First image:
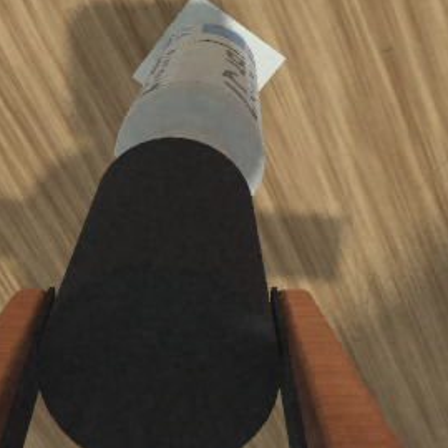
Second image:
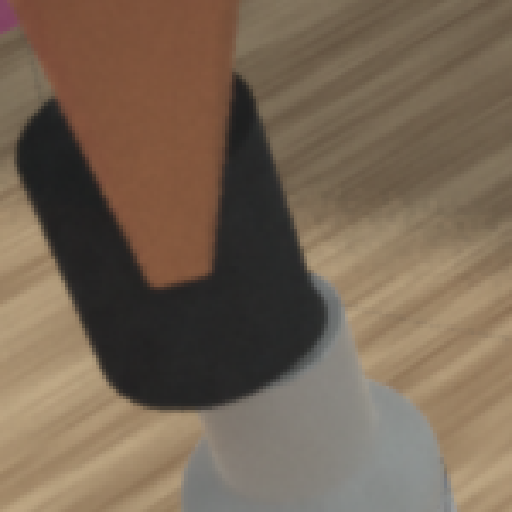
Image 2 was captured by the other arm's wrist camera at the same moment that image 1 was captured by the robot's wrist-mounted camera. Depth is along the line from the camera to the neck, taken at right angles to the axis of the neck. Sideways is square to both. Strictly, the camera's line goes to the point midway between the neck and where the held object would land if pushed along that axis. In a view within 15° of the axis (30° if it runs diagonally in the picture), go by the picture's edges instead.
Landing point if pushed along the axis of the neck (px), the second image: (212, 339)
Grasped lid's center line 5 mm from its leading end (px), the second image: (198, 301)
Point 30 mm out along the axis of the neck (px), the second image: (189, 128)
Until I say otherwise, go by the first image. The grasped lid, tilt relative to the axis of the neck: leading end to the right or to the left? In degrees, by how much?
Left, 4.0°
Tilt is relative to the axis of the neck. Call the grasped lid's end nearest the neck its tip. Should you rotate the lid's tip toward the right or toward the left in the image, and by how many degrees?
Toward the right, 4.0°
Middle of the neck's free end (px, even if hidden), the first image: (172, 236)
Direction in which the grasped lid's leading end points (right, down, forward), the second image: [0.11, 0.71, 0.69]
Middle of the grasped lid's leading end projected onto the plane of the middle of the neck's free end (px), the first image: (174, 207)
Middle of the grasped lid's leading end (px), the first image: (173, 210)
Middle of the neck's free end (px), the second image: (257, 324)
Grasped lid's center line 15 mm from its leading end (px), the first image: (167, 276)
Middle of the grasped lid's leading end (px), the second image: (210, 333)
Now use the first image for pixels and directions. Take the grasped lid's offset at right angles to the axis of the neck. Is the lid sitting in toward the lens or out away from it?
in
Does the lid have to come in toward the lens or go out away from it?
out
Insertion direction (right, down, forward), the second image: [0.09, 0.67, 0.74]
